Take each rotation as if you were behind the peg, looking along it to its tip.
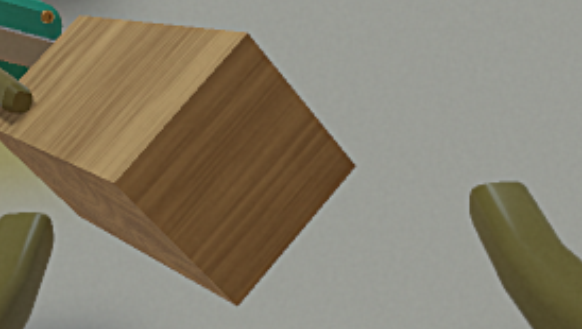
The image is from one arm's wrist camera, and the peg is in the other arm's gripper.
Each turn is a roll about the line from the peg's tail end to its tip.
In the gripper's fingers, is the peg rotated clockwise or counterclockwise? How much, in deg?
Counterclockwise, 31°
